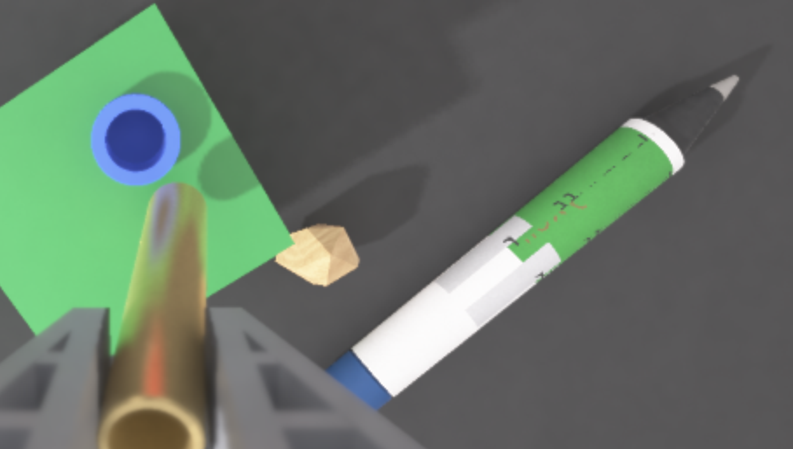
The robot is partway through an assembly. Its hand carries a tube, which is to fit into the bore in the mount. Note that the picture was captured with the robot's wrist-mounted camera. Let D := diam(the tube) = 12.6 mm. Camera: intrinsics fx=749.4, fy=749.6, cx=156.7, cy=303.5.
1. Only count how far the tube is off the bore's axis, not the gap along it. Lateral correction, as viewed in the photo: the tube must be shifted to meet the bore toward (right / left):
Left

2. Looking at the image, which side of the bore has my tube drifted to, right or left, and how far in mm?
Right, 9 mm

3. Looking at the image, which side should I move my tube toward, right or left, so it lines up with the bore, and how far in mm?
Left, 9 mm

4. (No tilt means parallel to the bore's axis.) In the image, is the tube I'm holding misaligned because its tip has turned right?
Yes

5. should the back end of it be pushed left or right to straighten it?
right

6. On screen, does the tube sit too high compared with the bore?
No

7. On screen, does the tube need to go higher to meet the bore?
Yes

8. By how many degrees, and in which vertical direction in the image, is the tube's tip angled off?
8° up

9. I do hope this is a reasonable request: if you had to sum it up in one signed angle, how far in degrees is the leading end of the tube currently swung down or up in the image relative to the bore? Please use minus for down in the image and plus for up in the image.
+8°
